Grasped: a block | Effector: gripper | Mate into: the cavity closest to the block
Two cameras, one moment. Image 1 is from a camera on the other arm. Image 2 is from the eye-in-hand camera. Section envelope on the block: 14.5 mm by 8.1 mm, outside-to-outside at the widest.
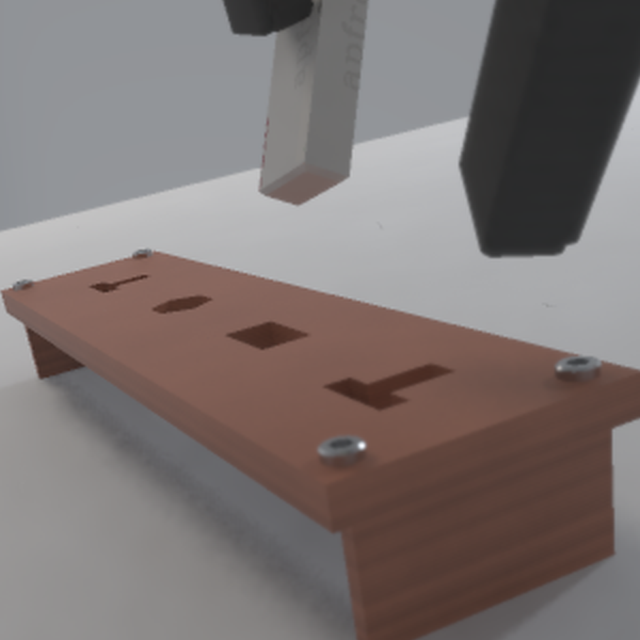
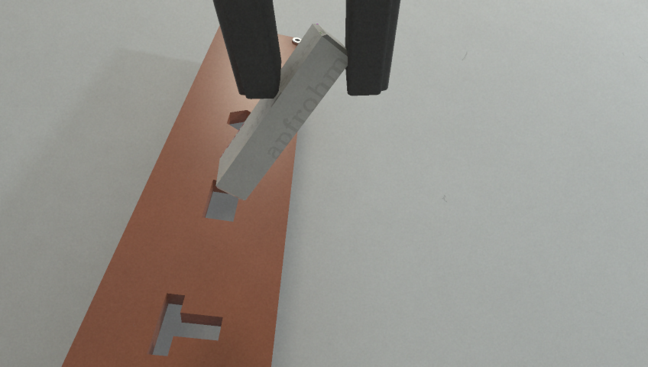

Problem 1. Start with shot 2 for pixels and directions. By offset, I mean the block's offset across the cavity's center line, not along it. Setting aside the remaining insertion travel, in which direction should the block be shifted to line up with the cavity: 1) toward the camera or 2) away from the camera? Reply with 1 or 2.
2
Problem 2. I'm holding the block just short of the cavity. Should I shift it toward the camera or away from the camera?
I should shift it away from the camera.
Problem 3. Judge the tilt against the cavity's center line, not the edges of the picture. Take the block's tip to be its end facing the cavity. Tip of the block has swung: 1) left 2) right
1
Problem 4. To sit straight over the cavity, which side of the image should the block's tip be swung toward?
Right
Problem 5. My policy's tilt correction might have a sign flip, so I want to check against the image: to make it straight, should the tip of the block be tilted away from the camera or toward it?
The tip should be tilted away from the camera.
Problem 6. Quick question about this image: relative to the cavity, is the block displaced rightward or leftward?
It's displaced rightward.
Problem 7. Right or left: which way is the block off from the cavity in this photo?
It's off to the right.
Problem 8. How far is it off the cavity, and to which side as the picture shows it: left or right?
1.9 mm to the right
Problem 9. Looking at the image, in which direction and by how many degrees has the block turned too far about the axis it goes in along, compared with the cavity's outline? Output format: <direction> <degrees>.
counterclockwise 3.3
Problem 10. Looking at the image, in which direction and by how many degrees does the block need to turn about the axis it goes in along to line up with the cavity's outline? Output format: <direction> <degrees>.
clockwise 3.3
